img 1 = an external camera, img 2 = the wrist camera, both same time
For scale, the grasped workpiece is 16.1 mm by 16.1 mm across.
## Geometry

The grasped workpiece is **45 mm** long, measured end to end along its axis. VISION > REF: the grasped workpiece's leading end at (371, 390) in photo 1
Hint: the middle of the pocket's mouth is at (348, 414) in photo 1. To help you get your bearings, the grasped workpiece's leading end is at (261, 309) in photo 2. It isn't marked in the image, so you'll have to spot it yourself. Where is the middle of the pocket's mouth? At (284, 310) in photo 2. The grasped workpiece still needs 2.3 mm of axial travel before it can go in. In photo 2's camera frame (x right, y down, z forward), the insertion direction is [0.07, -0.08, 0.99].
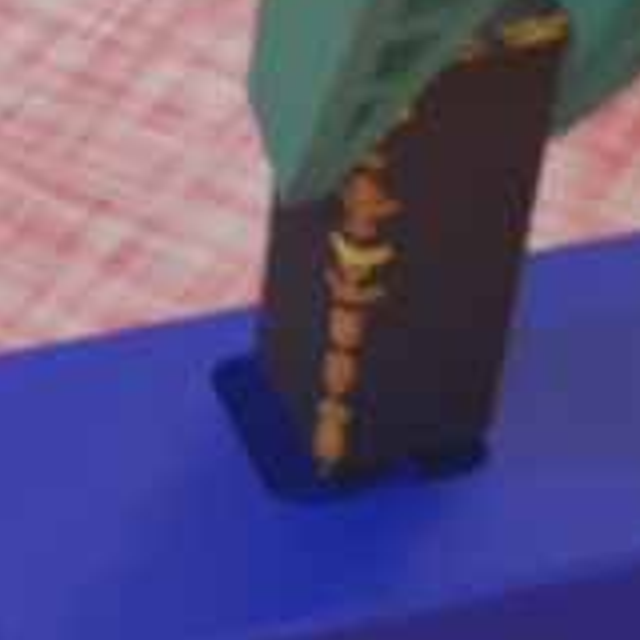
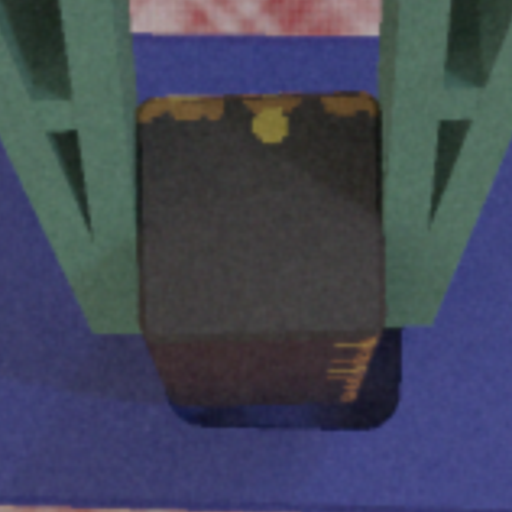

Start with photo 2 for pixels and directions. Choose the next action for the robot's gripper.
Swing the grasped workpiece's tail end 2° left and 6° down in the image, pivoting on its leading end. Twist it 3° clockwise, as seen from its tail end. Move the grasped workpiece 2 mm right. Then slide it straight in.
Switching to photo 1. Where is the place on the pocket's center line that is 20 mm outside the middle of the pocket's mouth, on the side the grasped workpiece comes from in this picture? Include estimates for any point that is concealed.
(371, 229)
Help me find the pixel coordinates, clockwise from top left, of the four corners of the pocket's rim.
(200, 362), (415, 321), (501, 468), (277, 513)
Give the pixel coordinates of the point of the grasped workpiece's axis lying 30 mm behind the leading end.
(411, 128)
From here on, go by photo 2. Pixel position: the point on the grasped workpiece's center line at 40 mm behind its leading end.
(260, 228)
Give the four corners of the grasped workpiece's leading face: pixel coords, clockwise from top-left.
(169, 222), (349, 217), (353, 397), (173, 401)
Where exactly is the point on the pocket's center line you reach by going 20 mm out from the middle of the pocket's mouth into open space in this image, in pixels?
(277, 302)
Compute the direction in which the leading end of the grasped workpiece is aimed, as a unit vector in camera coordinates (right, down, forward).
[0.03, 0.03, 1.00]
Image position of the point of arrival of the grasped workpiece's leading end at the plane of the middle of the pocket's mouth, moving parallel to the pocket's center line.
(262, 310)
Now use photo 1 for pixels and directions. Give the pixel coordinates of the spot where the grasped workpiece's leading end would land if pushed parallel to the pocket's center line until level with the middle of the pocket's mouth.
(368, 410)
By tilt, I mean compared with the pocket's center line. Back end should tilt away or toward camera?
away
